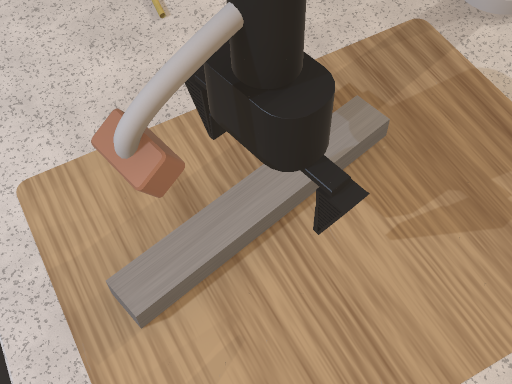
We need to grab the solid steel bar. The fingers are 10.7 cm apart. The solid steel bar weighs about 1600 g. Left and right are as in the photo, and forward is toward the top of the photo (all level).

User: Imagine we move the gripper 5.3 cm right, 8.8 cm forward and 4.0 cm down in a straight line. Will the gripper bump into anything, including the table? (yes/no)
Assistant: no
